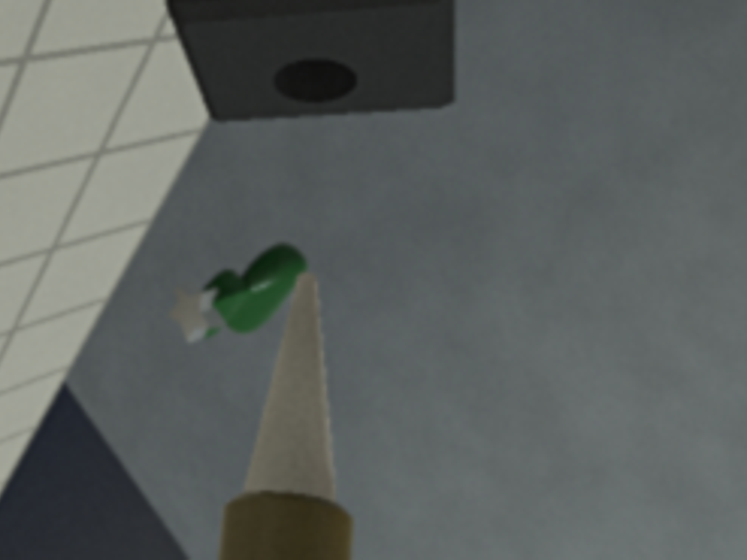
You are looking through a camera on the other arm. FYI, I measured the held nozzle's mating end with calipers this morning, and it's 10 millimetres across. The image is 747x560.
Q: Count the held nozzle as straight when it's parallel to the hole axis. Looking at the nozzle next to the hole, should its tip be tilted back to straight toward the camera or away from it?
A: Its tip should be tilted back toward the camera.

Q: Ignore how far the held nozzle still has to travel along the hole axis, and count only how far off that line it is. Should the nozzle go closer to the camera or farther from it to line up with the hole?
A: Farther

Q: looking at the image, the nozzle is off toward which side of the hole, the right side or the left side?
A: the left side

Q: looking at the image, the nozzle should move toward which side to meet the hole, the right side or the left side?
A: the right side

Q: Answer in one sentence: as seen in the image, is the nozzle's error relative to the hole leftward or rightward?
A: Its error is leftward.

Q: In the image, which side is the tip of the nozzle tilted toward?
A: Right

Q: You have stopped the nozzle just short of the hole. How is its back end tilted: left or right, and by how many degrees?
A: Left, 3.8°
